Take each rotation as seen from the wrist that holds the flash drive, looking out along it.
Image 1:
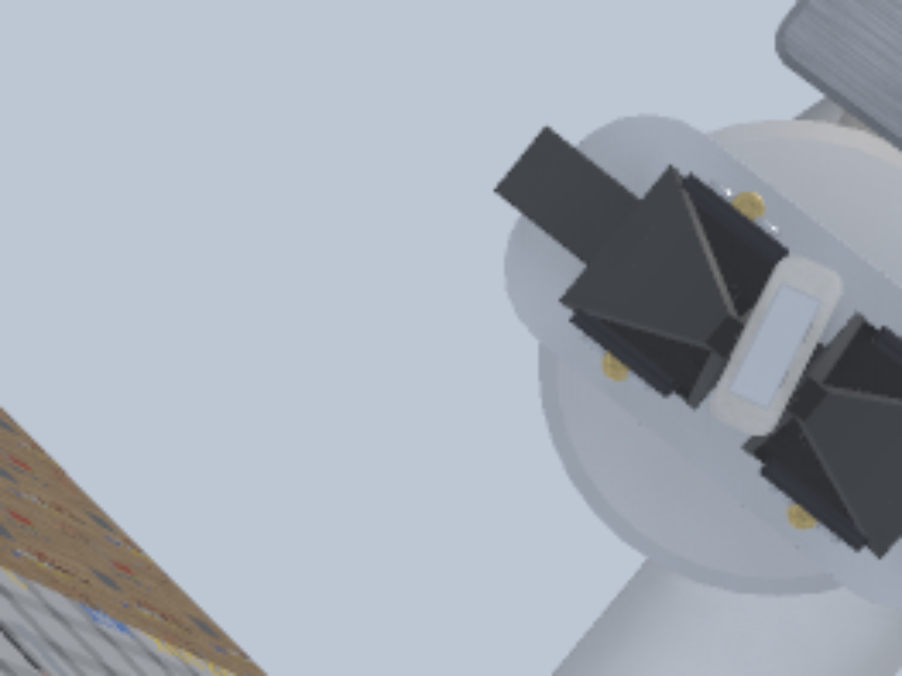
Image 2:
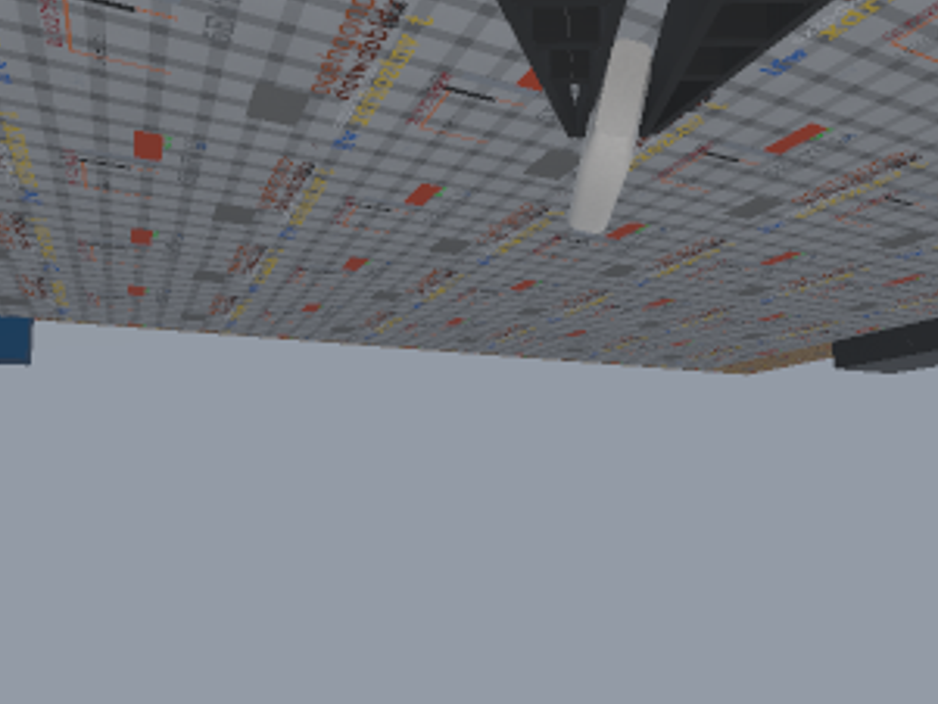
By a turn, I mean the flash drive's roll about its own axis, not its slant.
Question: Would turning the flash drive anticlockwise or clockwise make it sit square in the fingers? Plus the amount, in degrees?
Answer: 13.8° anticlockwise
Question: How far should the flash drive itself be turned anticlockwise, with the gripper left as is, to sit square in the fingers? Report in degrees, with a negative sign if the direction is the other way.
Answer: 13.8
